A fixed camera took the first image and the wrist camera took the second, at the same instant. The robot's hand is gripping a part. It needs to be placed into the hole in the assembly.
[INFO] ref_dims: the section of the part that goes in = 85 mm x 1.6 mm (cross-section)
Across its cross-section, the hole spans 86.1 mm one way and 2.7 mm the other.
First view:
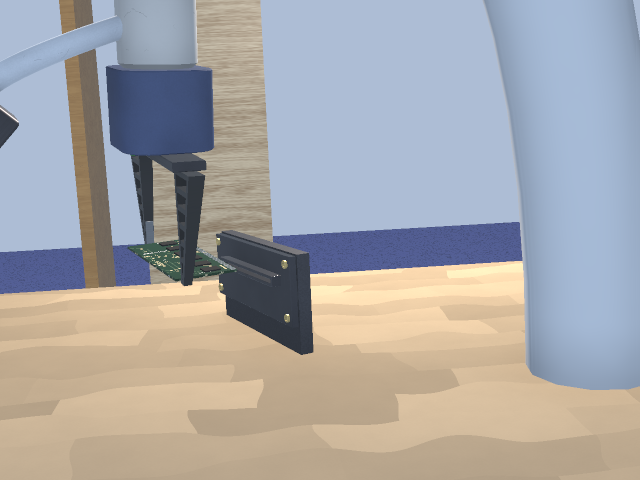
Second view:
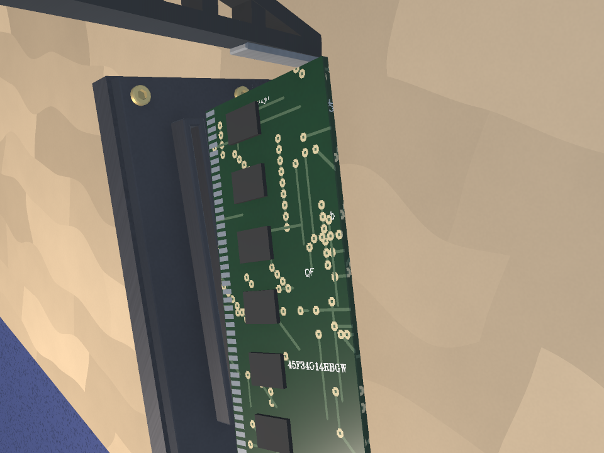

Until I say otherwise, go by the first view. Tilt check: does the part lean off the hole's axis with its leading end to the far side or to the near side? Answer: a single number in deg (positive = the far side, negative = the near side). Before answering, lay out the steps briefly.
If it were straight, the part would be seen about 70° from end-on
It's seen about 66° from end-on
Its back end leans 70 - 66 = 4° to the near side, so its leading end points to the far side
Answer: 4

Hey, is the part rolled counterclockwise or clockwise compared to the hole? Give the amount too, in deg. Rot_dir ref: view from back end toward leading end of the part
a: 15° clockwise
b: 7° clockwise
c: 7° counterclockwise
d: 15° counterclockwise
b

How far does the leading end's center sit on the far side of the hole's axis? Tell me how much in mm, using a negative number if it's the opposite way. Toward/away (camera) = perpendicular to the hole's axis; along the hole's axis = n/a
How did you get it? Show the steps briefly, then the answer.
The first view: leading end at (209, 254), hole at (243, 271)
The second view: leading end at (223, 281), hole at (217, 271)
Let g be the gap along the axis, d the offset away from the first view's camera, and s the offset downward in the first view
s ≈ -15.2 mm
In the first view it looks 22.0 mm out along the axis: 0.92 g + 0.38 d + 0.01 s = 22.0
In the second view it looks 2.3 mm across the axis (down is positive): 0.92 d - 0.39 s = 2.3
Solving: g = 25.7 mm, d = -3.9 mm
Answer: -3.9
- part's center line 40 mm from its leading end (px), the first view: (154, 262)
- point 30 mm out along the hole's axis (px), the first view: (204, 277)
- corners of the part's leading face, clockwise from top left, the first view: (185, 239), (235, 268), (235, 270), (185, 241)
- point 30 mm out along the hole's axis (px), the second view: (283, 271)
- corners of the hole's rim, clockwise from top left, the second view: (191, 129), (199, 129), (242, 409), (235, 412)
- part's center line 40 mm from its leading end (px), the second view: (337, 270)
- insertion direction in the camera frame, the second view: [-0.67, 0.06, 0.74]
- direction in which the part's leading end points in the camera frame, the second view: [-0.66, 0.12, 0.74]
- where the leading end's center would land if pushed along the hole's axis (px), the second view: (170, 280)
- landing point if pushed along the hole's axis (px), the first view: (242, 249)

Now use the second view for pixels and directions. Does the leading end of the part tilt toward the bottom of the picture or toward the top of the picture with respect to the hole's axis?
down

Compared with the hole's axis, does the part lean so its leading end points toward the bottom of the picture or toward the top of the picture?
down
